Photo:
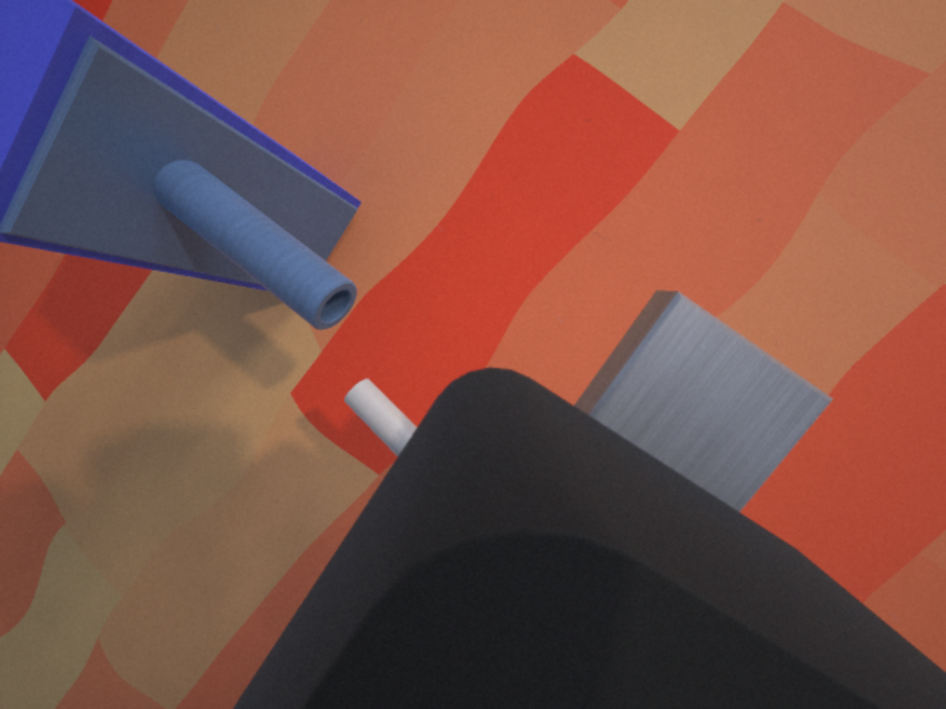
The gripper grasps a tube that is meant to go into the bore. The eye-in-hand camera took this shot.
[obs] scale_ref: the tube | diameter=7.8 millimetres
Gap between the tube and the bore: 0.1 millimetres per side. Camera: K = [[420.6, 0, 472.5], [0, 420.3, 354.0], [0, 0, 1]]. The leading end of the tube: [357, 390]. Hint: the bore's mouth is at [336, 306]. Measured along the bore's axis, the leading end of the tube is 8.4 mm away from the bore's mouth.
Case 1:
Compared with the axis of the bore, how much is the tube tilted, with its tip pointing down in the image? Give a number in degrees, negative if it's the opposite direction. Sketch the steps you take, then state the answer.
Tip at [357, 390]
10 mm back along its center line: [385, 419]
If it were straight, that would be at [388, 416]
The difference has a component of 4.5 px down in the image
At about 4.32 px/mm, that's 4.5 / 4.32 = 1.0 mm
Its back end leans asin(1.0 / 10) = 6° that way, so its tip points up in the image
=> -6

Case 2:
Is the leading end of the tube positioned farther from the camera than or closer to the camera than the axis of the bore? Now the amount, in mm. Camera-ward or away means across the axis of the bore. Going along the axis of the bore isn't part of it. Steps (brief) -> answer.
Tip at [357, 390], bore at [336, 306]
Gap along the axis ≈ 8.4 mm
Pushed straight in, it lands at [331, 369]
Its miss has a component of 38.1 px farther from the camera
Scale that way ≈ 1.98 px/mm
Offset = 38.1 / 1.98 = 19.2 mm
=> farther, 19.2 mm

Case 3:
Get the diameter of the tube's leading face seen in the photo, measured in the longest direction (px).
33 px

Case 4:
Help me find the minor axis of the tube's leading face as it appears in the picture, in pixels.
10 px

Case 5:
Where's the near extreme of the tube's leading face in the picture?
[352, 387]

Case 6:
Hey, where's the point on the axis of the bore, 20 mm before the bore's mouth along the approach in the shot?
[410, 364]

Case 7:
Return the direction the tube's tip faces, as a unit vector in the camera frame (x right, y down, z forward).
[-0.72, -0.67, 0.18]
